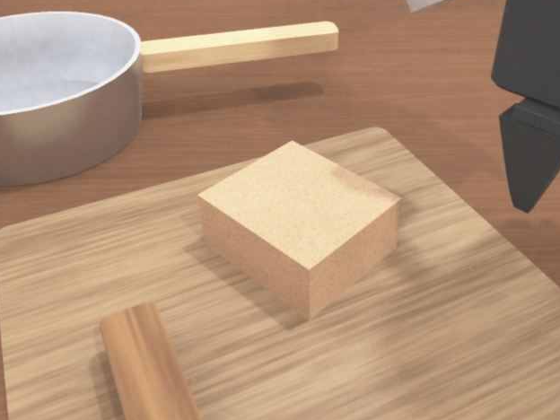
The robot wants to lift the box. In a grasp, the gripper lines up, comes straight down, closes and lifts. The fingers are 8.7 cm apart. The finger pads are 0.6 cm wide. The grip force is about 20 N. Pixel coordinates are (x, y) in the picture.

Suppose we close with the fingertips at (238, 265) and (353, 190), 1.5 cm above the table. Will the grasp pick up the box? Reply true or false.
true
